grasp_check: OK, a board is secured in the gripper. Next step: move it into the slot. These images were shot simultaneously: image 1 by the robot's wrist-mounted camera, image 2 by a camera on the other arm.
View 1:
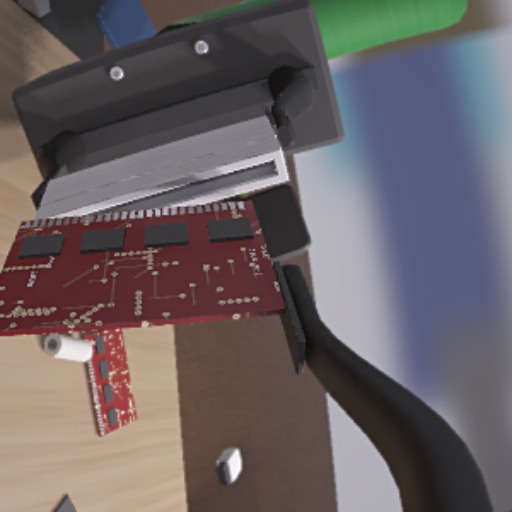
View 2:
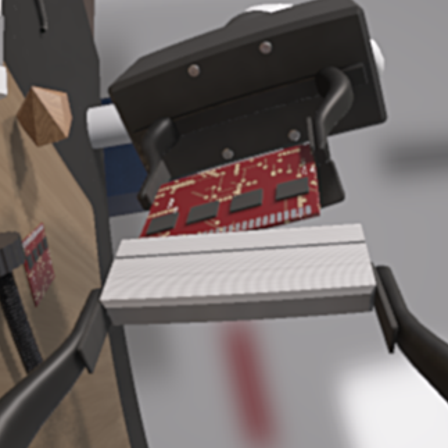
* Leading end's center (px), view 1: (135,213)
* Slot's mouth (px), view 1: (158,200)
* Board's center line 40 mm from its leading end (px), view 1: (128,317)
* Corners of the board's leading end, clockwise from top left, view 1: (25,220), (248,200), (248,206), (26,226)
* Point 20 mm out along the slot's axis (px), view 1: (157,245)
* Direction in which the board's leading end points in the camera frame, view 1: [-0.07, -0.51, 0.86]
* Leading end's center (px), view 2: (219,239)
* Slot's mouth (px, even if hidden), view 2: (239,244)
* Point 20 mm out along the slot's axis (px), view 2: (243,202)
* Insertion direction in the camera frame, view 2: [0.04, 0.64, -0.77]
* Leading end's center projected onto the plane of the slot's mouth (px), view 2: (218,246)
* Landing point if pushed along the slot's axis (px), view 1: (135,207)
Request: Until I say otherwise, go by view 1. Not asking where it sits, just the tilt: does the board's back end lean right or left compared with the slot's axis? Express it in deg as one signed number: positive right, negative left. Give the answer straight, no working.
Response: 0.6
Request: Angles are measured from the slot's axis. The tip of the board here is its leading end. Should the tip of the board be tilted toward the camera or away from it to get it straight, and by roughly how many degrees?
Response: Toward the camera, 2.1°
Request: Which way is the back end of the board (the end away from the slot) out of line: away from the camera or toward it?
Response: Toward it
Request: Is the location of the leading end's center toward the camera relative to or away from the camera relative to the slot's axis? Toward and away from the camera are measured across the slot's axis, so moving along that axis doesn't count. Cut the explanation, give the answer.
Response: Away
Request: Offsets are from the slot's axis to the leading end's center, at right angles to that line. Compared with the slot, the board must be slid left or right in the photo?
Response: Right
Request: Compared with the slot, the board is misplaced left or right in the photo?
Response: Left
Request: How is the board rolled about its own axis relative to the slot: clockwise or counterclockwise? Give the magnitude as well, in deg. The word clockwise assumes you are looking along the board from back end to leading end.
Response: Clockwise, 13.0°
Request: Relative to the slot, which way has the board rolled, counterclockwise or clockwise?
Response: Clockwise
